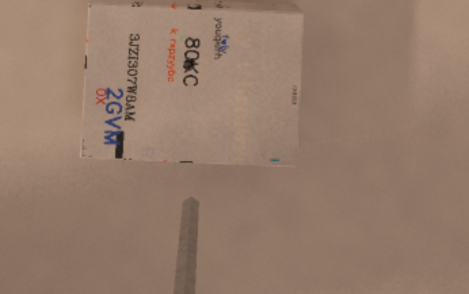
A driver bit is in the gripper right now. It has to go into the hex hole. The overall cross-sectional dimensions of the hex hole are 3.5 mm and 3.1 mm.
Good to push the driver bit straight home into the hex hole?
Not yet. Shift the driver bit 2.7 mm left and 8.0 mm toward the top of the picture. Then guide it straight in.
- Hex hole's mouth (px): (189, 64)
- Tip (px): (190, 205)
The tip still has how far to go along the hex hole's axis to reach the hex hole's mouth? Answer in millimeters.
Unclear from nearly end-on: probably 79 to 103 mm. A side view would settle it.
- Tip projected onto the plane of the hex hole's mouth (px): (198, 94)
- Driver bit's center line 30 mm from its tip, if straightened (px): (184, 288)
